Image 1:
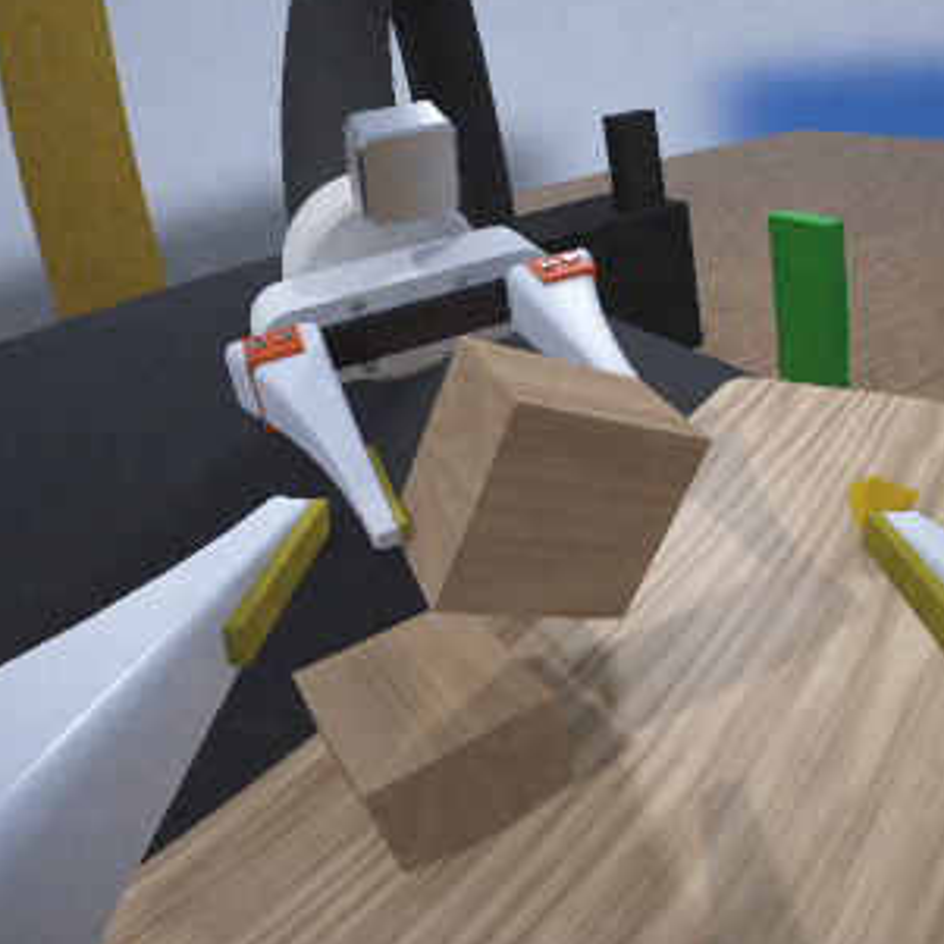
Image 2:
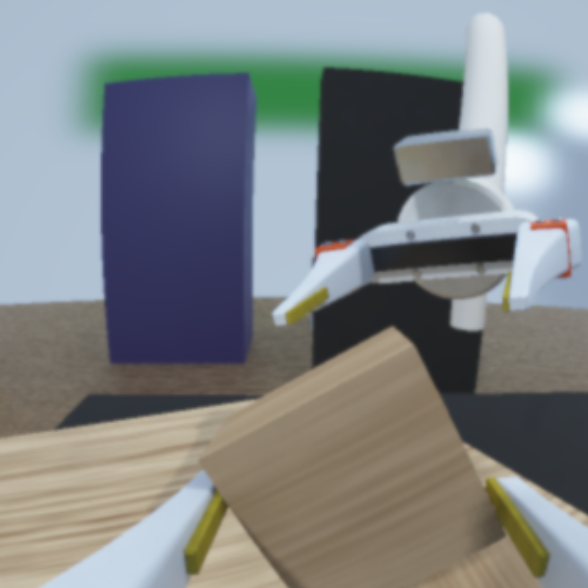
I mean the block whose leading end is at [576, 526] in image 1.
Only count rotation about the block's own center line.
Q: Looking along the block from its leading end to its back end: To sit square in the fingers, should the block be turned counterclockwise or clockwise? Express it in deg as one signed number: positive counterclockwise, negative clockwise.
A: 31
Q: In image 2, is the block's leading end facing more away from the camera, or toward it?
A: away
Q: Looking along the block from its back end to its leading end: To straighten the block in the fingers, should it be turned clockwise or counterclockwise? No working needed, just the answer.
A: clockwise
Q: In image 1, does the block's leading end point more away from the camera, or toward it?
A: toward
